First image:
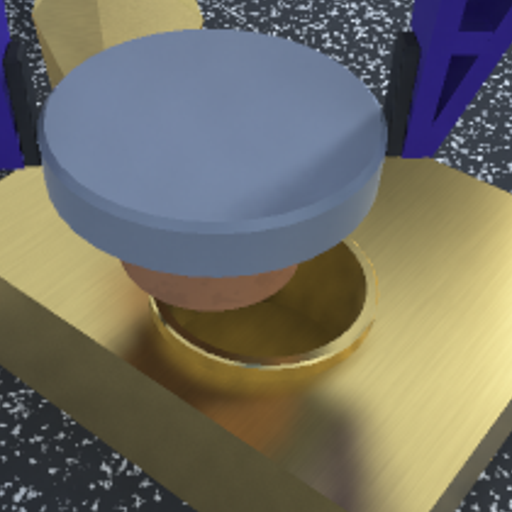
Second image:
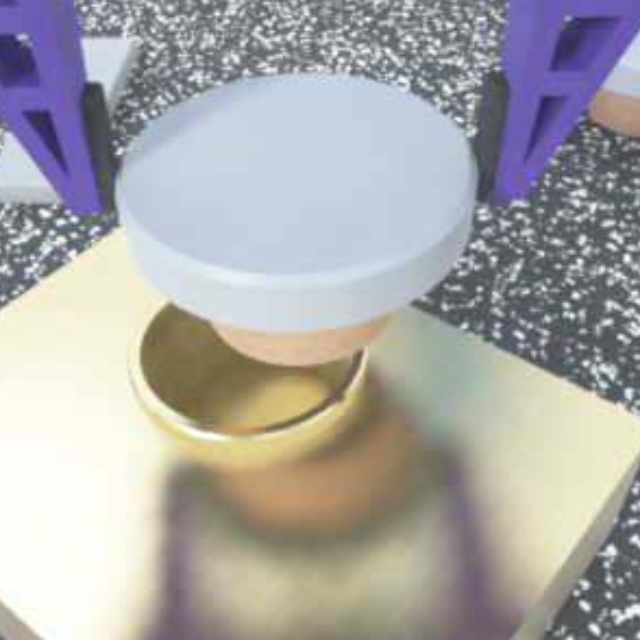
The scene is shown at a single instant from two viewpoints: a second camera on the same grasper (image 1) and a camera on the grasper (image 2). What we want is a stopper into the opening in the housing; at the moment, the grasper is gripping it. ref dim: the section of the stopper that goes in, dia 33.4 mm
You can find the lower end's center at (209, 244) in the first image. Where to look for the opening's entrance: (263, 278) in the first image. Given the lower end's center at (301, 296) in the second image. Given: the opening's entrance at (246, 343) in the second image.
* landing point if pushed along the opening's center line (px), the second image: (302, 336)
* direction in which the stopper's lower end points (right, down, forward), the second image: [0.05, 0.67, 0.74]
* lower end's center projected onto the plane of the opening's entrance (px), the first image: (209, 283)
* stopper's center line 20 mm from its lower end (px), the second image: (295, 184)
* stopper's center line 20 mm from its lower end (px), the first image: (212, 135)
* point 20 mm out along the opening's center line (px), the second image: (234, 243)
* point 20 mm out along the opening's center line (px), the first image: (271, 180)
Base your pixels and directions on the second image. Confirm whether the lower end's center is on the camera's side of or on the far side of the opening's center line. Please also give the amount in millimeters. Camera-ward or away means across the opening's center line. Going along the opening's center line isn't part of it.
far side, 0.6 mm
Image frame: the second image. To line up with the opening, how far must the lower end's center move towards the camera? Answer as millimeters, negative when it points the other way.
0.6
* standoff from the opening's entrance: 8.4 mm
